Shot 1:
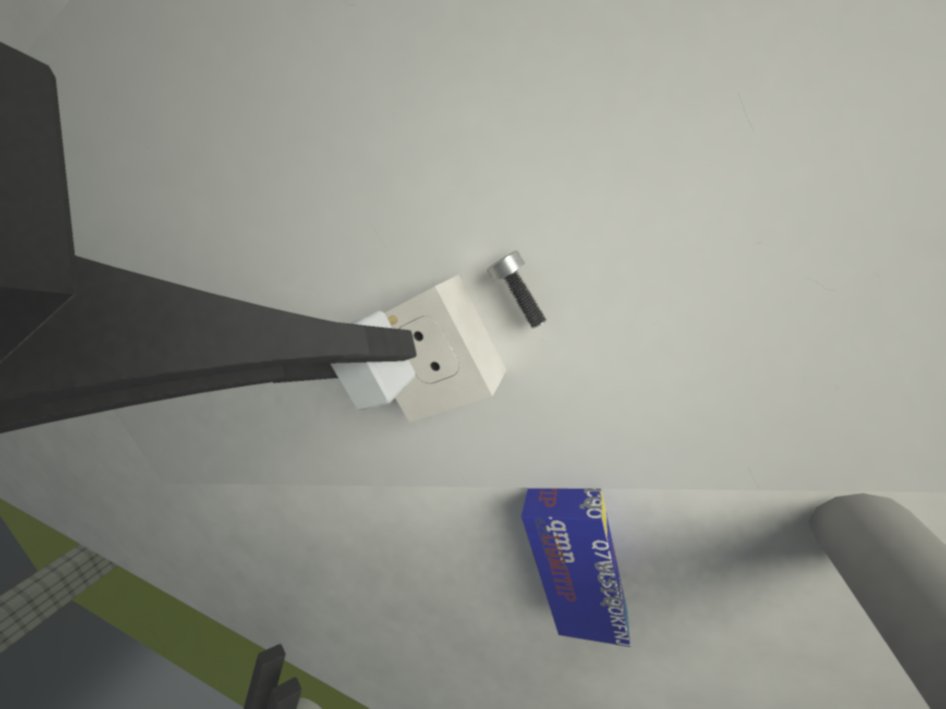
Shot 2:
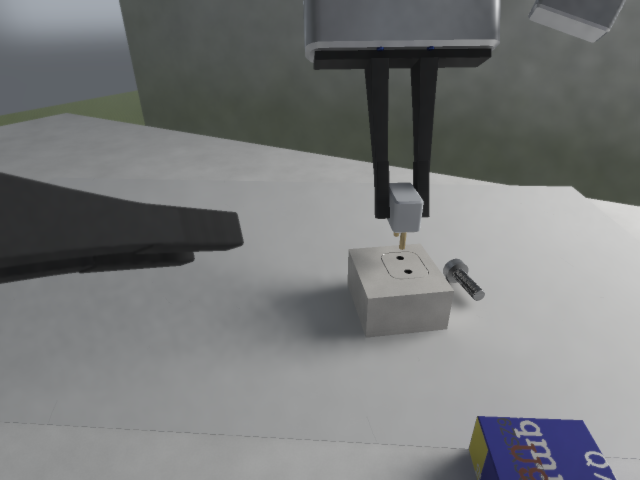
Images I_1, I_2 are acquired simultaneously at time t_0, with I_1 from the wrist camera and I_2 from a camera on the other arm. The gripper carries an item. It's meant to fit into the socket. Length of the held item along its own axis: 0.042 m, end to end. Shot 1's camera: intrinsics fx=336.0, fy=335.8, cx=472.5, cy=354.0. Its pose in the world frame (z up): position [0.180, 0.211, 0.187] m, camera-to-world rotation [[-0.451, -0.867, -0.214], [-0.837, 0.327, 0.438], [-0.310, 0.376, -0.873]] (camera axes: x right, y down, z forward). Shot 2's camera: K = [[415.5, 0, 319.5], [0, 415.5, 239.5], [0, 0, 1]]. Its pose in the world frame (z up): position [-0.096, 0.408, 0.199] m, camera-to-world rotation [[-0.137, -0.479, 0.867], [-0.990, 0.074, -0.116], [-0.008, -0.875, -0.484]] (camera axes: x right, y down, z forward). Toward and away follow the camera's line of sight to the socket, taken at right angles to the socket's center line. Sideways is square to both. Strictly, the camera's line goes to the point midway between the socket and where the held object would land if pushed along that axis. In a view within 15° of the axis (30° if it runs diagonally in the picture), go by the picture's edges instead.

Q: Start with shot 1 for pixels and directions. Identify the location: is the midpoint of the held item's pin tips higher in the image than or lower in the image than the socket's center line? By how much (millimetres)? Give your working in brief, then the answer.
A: Tip at [403, 335], socket at [426, 351]
Gap along the axis ≈ 11.4 mm
Pushed straight in, it lands at [413, 328]
Its miss has a component of 26.1 px toward the top of the picture
Scale that way ≈ 1.86 px/mm
Offset = 26.1 / 1.86 = 14.0 mm
Answer: 14.0 mm higher

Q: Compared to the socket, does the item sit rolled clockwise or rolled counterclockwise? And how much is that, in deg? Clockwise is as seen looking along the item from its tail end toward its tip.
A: 4° clockwise
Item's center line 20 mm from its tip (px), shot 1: [382, 351]
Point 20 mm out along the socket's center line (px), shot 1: [409, 366]
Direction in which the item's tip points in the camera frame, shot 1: [0.30, -0.40, 0.86]
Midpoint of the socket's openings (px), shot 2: [404, 264]
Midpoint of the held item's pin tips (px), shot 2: [398, 242]
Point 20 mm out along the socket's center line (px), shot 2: [406, 241]
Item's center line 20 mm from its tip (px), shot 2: [401, 218]
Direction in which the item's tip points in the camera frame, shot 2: [0.01, 0.86, 0.51]
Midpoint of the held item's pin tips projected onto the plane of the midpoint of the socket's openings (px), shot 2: [397, 254]

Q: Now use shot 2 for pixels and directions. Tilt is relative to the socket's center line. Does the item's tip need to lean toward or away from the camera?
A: It needs to lean toward the camera.
